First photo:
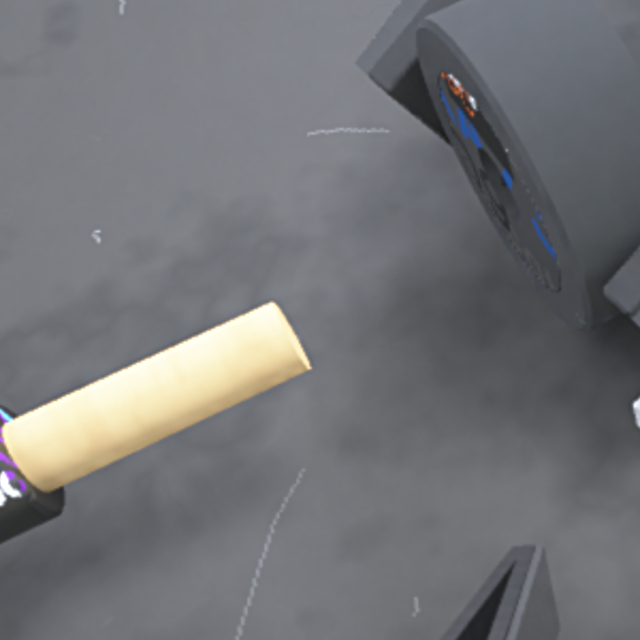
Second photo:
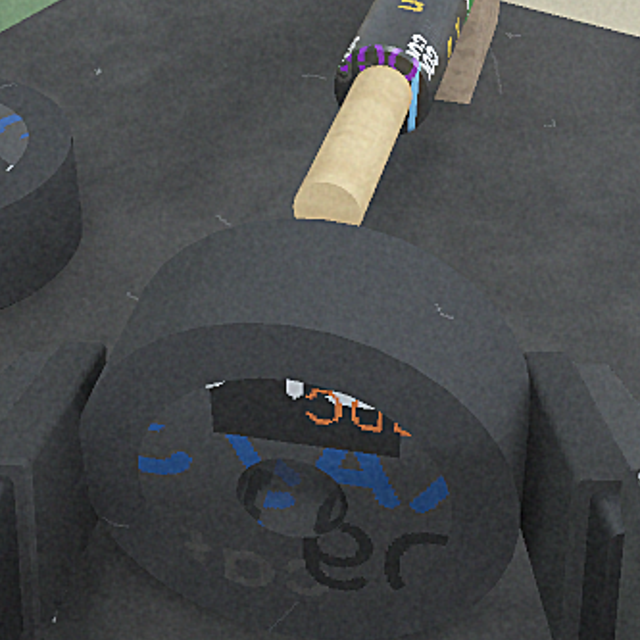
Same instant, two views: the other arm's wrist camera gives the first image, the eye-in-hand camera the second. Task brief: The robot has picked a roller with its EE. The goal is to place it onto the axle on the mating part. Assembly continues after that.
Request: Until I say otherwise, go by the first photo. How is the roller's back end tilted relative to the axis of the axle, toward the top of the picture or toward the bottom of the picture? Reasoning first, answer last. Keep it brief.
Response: Leading end at [499, 186]
10 mm back along its center line: [562, 154]
If it were straight, that would be at [564, 157]
The difference has a component of 3.4 px toward the top of the picture
At about 7.38 px/mm, that's 3.4 / 7.38 = 0.5 mm
Its back end leans asin(0.5 / 10) = 3° that way, so its leading end points toward the bottom of the picture
Answer: Up
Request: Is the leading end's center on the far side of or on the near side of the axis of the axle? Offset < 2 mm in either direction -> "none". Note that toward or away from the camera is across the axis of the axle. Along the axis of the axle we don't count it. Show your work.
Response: The first photo: leading end at [499, 186], axle at [291, 336]
The second photo: leading end at [325, 383], axle at [327, 212]
Let g be the gap along the axis, d the offset away from the first photo's camera, and s the offset downward in the first photo
s ≈ -6.4 mm
In the first photo it looks 34.2 mm out along the axis: 1.0 g + 0.09 d = 34.2
In the second photo it looks 8.1 mm across the axis (right is positive): 0.87 d - 0.49 s = 8.1
Solving: g = 33.7 mm, d = 5.7 mm
Answer: Far side
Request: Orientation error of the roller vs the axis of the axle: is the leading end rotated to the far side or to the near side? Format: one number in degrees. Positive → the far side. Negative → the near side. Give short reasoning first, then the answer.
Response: Leading end at [499, 186]
10 mm back along its center line: [562, 154]
If it were straight, that would be at [564, 157]
The difference has a component of 0.6 px to the far side
At about 1.35 px/mm, that's 0.6 / 1.35 = 0.4 mm
Its back end leans asin(0.4 / 10) = 2° that way, so its leading end points to the near side
Answer: -2
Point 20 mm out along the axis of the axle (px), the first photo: [432, 270]
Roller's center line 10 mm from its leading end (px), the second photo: [307, 444]
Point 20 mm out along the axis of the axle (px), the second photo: [286, 299]
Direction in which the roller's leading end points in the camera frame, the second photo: [0.21, -0.62, 0.75]
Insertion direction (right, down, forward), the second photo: [0.27, -0.61, 0.74]
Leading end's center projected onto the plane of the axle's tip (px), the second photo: [388, 222]
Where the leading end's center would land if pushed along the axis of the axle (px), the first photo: [270, 290]
